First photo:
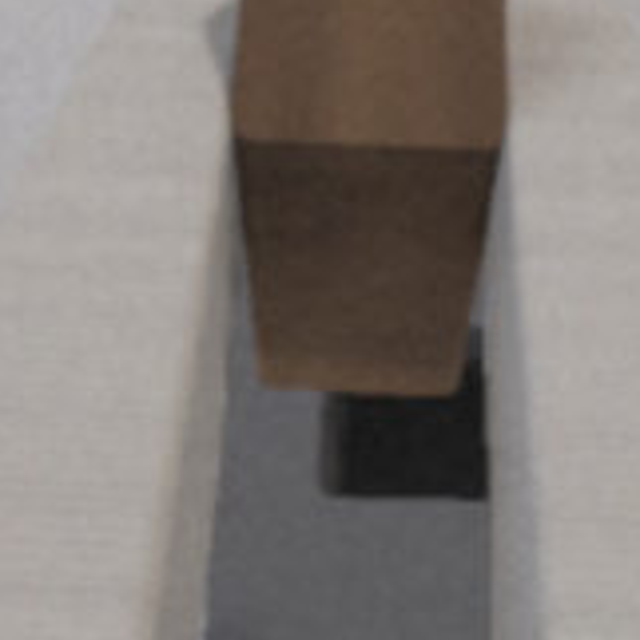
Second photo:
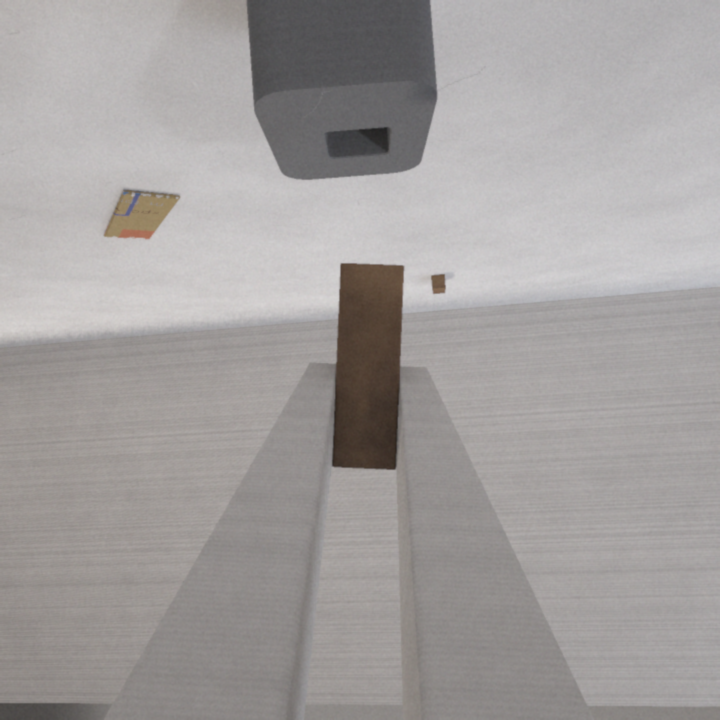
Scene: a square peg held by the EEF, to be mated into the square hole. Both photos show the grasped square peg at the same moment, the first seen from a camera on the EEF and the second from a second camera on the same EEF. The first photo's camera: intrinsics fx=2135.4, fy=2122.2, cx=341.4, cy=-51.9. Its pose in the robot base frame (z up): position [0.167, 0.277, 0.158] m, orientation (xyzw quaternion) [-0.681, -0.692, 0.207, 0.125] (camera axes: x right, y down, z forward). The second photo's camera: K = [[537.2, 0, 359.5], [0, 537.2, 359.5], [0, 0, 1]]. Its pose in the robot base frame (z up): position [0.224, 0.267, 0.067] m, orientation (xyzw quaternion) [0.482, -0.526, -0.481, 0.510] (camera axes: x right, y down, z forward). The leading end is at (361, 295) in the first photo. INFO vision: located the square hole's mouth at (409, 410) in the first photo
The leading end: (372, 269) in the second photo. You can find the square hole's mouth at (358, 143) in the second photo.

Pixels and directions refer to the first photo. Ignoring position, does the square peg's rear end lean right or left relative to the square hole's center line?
right
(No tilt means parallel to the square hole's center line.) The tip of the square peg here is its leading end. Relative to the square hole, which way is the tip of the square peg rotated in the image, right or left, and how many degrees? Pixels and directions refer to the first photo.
Left, 6 degrees
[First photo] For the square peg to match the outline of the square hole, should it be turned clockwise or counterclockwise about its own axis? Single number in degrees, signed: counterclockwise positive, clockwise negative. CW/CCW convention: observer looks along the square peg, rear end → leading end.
0
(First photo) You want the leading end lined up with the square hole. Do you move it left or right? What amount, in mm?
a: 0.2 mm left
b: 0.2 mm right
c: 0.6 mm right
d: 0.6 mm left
c
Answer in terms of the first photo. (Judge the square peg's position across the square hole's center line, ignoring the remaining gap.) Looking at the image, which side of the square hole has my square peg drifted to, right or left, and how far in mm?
Left, 0.6 mm
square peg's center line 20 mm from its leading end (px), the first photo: (367, 149)
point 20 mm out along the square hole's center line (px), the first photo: (378, 312)
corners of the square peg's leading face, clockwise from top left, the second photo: (340, 262), (404, 265), (400, 275), (343, 273)
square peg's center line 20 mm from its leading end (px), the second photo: (367, 386)
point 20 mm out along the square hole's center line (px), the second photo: (366, 260)
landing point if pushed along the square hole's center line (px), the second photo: (363, 144)
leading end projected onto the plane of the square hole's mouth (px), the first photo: (396, 403)
